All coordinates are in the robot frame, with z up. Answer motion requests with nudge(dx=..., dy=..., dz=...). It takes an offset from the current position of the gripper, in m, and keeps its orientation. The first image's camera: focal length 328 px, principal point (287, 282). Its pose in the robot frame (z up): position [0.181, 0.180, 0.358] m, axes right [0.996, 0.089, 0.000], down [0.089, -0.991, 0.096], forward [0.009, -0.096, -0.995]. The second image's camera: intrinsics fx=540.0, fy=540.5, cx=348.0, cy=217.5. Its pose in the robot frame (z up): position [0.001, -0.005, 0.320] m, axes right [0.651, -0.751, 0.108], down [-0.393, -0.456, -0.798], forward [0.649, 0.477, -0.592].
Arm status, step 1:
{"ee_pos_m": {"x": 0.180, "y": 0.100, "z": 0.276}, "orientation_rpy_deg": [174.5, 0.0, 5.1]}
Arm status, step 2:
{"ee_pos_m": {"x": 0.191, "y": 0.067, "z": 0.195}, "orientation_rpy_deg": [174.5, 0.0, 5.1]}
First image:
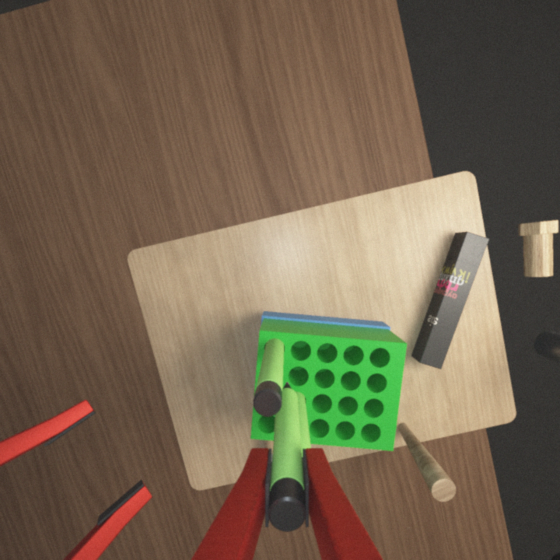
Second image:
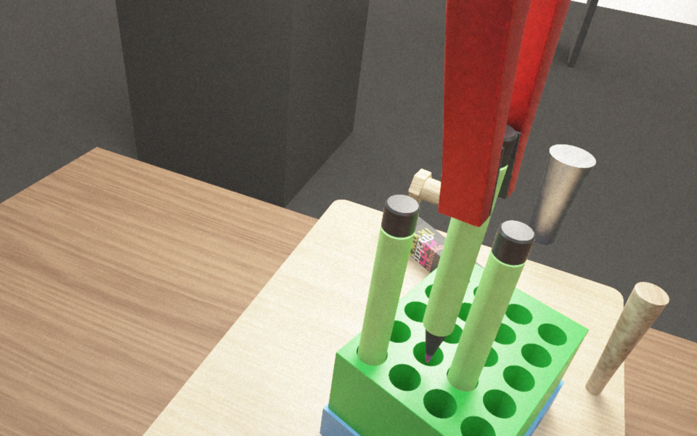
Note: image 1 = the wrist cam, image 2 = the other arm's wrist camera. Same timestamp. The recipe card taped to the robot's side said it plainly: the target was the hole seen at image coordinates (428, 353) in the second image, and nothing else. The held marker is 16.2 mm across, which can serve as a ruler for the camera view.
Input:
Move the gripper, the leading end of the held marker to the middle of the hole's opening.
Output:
nudge(dx=0.010, dy=0.004, dz=-0.006)

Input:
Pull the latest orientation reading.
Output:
[174.5, 0.0, 5.1]

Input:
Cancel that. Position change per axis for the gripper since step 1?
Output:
{"x": 0.011, "y": -0.033, "z": -0.081}
